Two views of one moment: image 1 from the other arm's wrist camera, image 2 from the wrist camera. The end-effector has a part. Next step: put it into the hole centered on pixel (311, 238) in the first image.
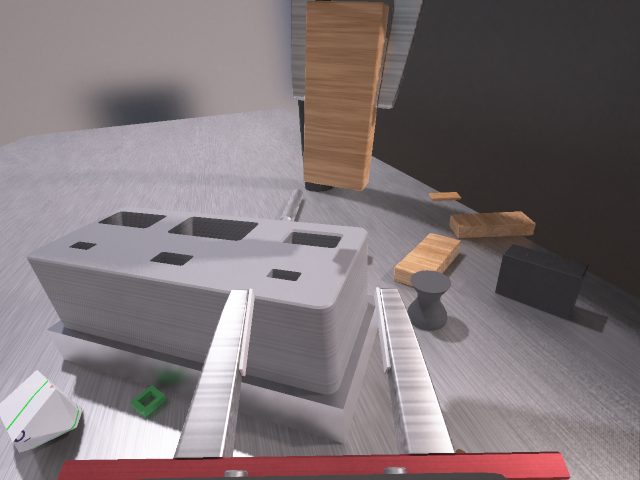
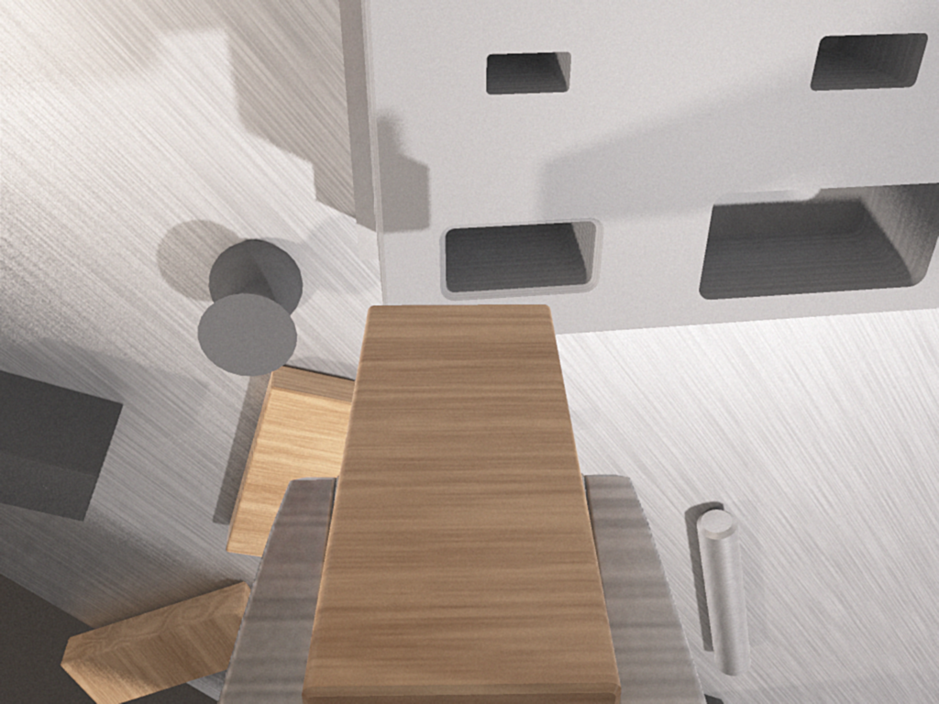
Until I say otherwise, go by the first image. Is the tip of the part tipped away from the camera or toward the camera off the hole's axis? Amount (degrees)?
Away, 2°
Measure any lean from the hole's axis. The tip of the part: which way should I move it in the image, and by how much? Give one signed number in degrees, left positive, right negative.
-6°
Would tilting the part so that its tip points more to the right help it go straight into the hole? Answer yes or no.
yes
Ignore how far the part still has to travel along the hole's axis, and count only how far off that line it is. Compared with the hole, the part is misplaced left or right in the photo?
Right
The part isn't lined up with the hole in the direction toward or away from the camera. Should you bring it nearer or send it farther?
Farther
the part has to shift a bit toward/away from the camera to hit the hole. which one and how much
away, 11 mm
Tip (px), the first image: (335, 182)
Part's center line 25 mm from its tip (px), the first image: (339, 135)
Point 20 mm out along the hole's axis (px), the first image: (309, 208)
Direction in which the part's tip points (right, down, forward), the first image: [-0.04, 0.86, 0.50]
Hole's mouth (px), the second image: (521, 260)
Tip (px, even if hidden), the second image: (459, 337)
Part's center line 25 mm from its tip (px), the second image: (460, 420)
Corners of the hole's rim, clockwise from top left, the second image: (445, 231), (598, 223), (592, 286), (446, 296)
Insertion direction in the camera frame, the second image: [-0.13, -0.54, 0.83]
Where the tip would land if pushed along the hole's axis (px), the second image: (438, 246)
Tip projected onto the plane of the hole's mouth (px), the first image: (338, 244)
